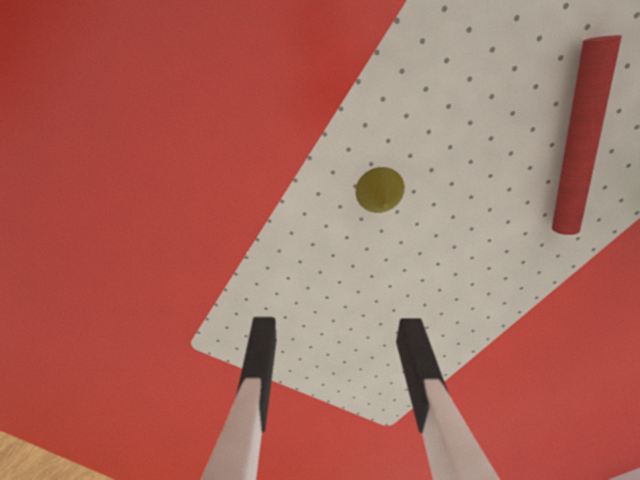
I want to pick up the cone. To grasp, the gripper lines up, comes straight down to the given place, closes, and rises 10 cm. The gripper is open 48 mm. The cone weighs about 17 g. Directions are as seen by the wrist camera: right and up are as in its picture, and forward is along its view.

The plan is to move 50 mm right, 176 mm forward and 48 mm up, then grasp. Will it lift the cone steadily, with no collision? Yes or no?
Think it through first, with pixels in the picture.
Open fingertips: (357, 225) and (411, 226)
Their height above the table: 20 mm
Way in: clear.
Between the pads: nothing. They close 9 mm to the side of it.
Answer: No

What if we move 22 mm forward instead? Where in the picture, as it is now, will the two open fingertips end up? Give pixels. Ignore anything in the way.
(282, 317) and (387, 318)

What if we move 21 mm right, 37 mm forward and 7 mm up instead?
(327, 297) and (423, 298)

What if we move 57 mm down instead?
(276, 473) and (397, 473)

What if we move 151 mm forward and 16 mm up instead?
(298, 264) and (357, 265)
